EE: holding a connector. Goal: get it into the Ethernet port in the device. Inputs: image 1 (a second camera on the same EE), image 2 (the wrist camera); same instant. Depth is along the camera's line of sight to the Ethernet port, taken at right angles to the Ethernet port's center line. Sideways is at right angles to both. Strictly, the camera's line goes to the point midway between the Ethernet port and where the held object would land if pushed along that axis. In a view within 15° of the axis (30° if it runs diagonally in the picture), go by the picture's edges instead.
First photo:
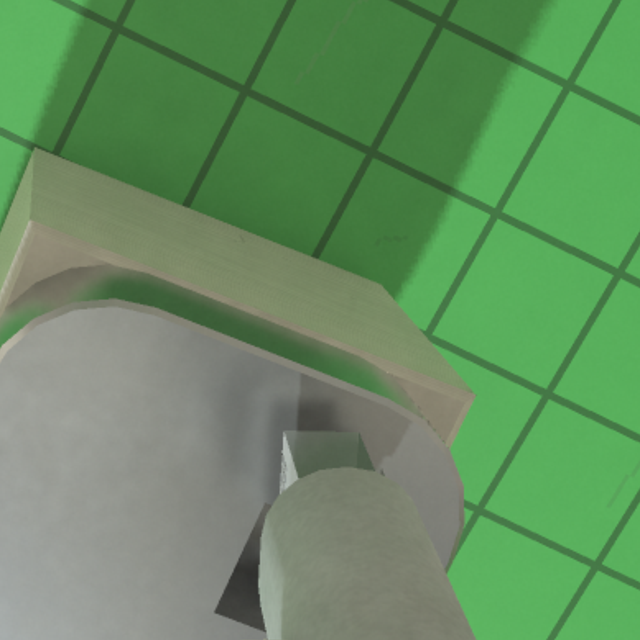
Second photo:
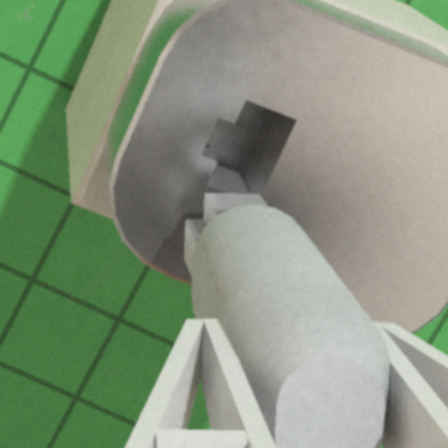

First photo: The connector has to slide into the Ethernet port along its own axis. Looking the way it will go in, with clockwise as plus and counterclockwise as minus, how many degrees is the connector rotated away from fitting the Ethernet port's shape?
-21°
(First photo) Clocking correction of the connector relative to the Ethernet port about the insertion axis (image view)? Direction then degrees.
CW 21 deg
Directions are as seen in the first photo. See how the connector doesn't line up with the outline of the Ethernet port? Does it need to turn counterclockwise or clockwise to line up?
clockwise
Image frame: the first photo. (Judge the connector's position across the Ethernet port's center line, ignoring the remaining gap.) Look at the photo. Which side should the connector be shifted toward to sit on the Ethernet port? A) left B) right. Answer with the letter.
A
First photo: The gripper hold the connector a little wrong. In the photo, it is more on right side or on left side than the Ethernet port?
Right side
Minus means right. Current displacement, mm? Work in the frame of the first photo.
-6.3 mm
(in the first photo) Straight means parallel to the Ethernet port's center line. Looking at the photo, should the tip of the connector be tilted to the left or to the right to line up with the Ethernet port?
To the left.
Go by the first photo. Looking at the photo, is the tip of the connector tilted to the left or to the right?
To the right.
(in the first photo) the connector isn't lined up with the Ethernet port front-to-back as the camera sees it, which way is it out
forward, toward the camera
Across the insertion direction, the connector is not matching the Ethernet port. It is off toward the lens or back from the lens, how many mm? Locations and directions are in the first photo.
Toward the lens, 7.8 mm.
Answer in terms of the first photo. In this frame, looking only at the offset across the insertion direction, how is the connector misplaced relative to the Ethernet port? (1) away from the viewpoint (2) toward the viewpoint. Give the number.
2
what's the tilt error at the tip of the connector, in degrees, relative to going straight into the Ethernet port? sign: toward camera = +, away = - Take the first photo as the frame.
+3°
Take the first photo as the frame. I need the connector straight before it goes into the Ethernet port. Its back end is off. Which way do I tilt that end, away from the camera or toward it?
Toward the camera.
